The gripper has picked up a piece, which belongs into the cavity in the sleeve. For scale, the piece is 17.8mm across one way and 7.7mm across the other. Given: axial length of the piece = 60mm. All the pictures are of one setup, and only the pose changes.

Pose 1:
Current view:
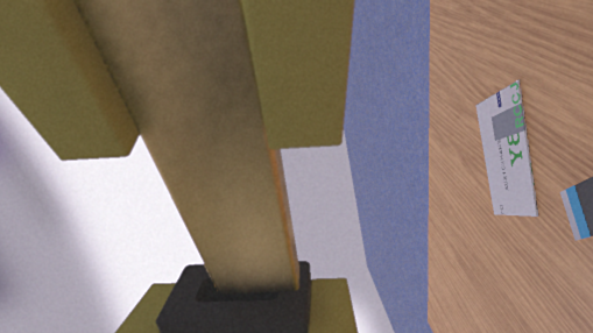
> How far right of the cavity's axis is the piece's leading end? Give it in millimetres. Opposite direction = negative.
4.9

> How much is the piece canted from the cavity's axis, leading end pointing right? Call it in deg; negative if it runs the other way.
5

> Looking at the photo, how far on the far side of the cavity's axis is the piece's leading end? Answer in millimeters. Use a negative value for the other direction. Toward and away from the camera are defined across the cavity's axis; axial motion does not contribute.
-3.3

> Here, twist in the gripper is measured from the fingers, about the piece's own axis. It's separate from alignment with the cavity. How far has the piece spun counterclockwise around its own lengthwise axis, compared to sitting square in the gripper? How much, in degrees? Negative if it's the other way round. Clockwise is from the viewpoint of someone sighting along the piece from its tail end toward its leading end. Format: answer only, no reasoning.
0

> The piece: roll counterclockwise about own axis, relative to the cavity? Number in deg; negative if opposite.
1

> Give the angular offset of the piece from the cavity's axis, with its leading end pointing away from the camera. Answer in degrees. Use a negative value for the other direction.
15

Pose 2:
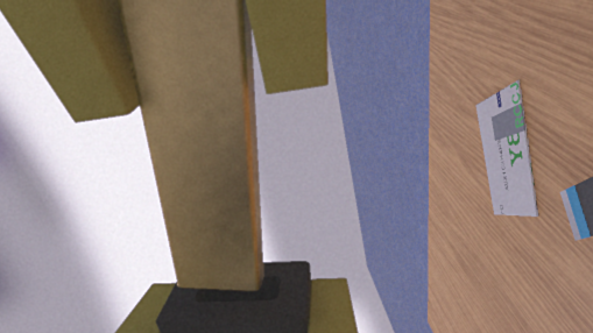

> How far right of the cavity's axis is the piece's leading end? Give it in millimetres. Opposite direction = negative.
-3.1

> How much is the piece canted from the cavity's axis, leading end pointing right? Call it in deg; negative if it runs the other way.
-7

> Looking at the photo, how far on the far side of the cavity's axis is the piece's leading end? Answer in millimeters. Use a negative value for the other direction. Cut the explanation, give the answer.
-1.1

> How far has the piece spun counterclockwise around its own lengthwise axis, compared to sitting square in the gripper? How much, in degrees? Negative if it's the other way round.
1

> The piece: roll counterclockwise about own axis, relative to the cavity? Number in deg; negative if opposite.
0

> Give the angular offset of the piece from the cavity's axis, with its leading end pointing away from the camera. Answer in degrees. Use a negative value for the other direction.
-3

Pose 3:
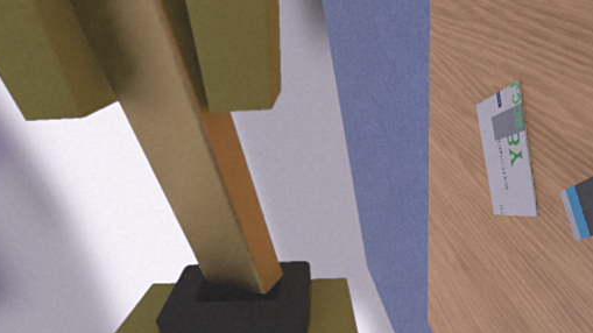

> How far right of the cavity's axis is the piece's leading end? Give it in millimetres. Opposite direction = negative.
1.7

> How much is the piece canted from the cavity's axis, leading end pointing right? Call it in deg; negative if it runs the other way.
8

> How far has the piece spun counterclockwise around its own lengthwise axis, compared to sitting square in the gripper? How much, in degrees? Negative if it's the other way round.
-27

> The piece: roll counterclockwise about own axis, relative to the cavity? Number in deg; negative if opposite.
-27

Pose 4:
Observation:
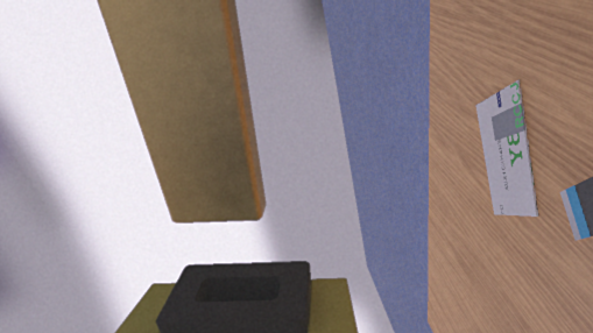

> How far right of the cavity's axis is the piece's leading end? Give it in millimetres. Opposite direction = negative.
0.0

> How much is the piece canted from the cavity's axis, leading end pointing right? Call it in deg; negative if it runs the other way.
0

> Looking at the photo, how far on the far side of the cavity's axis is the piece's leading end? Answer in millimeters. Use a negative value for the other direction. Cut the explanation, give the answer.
0.0

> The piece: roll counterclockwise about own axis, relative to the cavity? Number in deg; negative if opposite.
0

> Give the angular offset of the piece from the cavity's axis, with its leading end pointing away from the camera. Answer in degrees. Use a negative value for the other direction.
0

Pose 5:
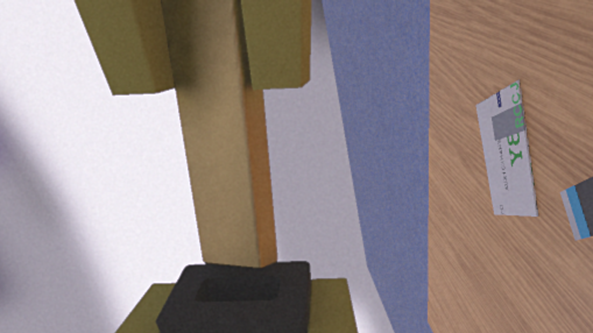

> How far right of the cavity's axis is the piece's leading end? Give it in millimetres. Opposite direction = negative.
1.7

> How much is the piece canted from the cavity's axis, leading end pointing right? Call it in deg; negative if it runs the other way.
-6

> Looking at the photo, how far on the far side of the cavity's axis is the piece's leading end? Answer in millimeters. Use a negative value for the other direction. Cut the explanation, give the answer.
5.6

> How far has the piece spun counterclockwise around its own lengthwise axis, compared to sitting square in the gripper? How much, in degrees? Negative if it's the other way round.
-21

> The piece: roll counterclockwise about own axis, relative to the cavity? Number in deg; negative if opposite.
-24

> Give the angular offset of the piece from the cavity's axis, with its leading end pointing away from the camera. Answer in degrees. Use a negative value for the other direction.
-18

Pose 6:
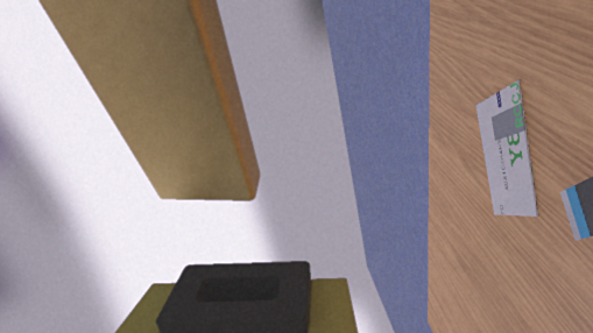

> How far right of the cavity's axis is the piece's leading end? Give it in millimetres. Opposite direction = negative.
-0.5

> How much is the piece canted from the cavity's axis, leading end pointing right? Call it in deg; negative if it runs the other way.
7

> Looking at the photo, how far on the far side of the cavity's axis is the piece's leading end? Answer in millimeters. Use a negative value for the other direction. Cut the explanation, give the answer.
-2.2

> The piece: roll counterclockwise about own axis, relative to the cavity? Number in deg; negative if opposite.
-4

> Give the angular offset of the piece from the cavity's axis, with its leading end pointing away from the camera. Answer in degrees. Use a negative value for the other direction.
21
